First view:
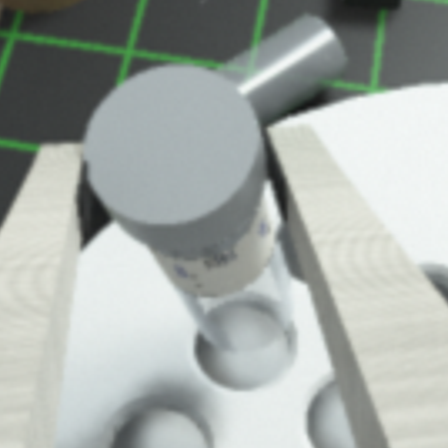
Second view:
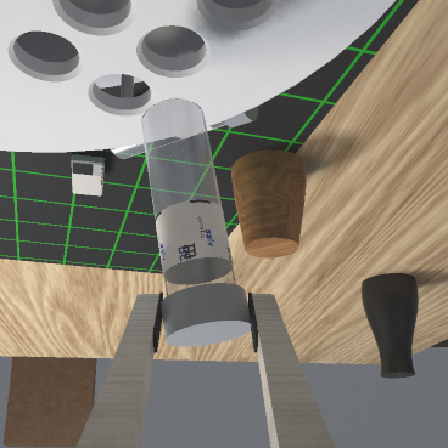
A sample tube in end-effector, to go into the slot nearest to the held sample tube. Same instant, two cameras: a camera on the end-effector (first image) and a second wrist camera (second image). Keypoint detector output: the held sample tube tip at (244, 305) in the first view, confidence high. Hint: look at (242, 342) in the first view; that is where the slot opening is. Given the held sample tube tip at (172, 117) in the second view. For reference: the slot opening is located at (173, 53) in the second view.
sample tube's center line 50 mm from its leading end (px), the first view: (195, 197)
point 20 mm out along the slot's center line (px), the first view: (243, 309)
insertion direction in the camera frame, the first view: [0.05, 0.49, 0.87]
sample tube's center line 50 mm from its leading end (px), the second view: (198, 271)
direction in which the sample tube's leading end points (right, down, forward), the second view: [-0.16, -0.93, 0.32]
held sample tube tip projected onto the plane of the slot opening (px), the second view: (173, 52)
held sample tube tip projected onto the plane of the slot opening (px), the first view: (242, 344)
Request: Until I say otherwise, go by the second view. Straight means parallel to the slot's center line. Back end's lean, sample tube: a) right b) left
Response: a
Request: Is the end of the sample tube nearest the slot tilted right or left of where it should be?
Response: left
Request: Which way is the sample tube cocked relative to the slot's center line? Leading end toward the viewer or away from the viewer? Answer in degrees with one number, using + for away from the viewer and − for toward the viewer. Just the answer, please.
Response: +2
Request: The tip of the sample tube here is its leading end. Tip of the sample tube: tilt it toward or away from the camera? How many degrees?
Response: Toward, 2°
